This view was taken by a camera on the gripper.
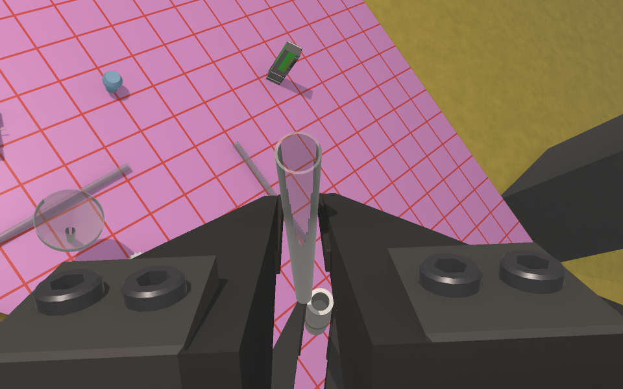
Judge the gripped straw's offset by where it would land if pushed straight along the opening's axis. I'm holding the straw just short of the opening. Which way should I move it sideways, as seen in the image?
Right.
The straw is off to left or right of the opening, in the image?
Left
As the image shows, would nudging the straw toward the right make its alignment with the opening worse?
No
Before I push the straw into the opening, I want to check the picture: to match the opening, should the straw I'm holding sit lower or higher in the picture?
lower
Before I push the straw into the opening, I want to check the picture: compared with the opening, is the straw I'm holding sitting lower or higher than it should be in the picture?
higher
